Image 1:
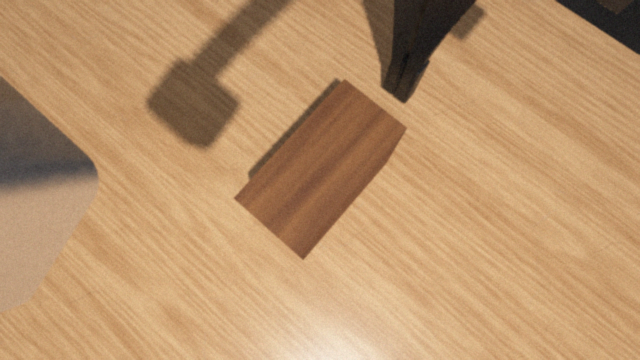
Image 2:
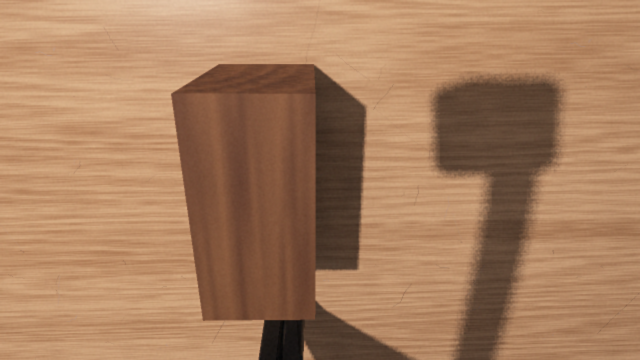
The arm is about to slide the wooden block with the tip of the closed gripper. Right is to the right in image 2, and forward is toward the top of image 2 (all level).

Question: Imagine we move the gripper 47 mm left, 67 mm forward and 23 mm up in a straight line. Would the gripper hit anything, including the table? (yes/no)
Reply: yes
